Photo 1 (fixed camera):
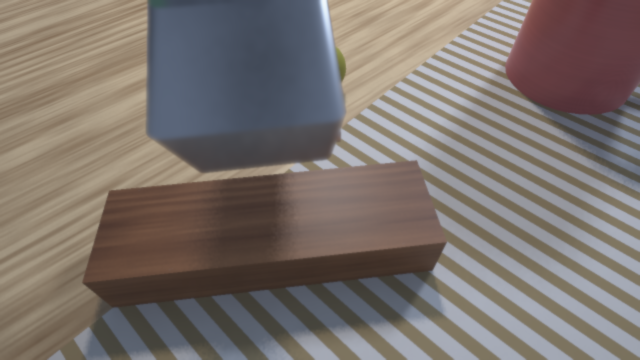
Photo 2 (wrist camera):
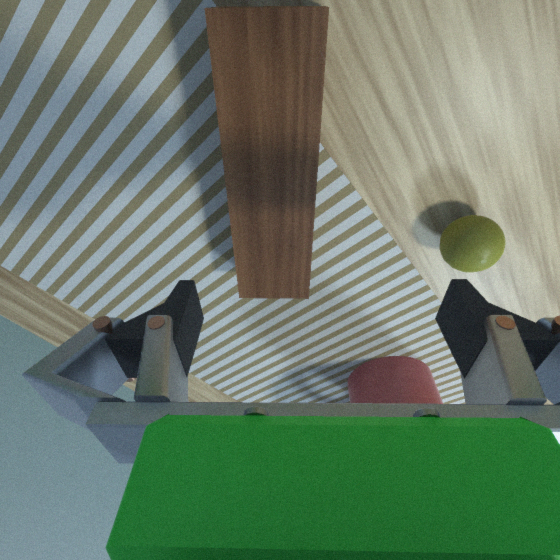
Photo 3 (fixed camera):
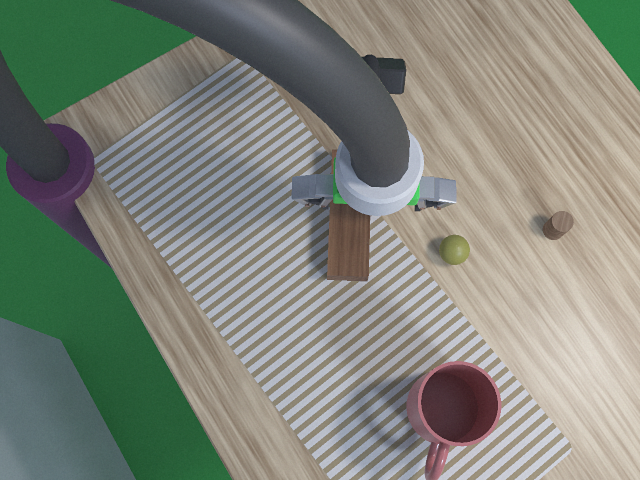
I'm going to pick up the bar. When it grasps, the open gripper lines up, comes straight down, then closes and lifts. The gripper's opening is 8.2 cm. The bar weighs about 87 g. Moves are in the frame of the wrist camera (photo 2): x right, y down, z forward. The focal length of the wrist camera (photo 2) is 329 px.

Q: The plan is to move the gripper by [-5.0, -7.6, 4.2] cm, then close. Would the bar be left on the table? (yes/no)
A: yes
